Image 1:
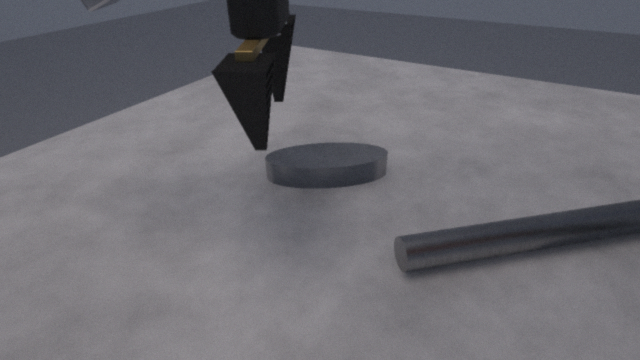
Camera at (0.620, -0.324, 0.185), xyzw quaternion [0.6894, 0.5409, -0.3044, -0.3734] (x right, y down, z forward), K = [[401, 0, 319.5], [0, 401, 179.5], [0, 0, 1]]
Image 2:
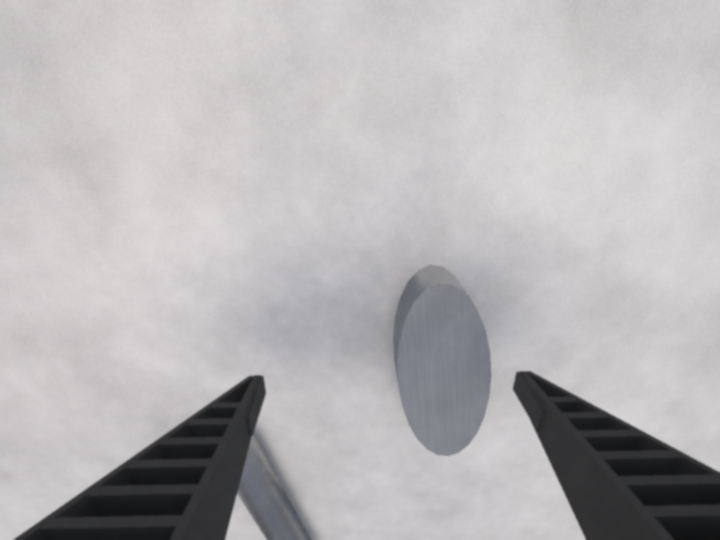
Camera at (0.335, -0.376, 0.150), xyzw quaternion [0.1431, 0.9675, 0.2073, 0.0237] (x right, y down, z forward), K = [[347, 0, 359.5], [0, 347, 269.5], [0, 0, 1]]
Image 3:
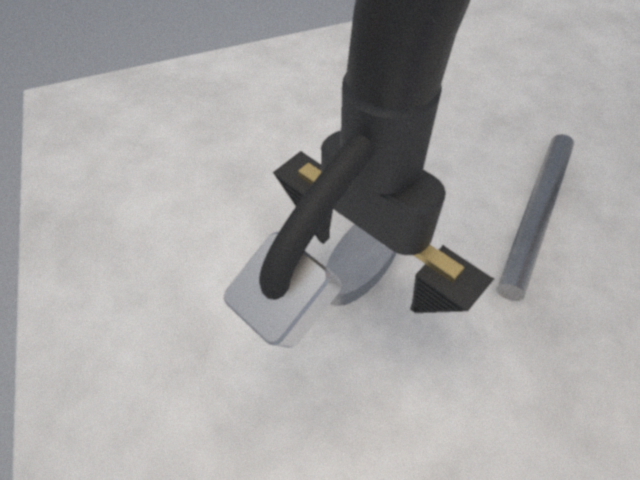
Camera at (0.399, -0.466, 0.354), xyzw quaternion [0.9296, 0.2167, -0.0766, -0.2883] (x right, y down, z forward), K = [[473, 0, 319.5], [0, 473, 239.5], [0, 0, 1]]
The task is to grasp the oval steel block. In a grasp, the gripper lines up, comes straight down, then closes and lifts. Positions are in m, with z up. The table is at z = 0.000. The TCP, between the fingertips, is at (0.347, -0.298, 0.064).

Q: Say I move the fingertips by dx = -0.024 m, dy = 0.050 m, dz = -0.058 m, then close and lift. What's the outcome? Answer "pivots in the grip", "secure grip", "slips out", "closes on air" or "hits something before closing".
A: secure grip
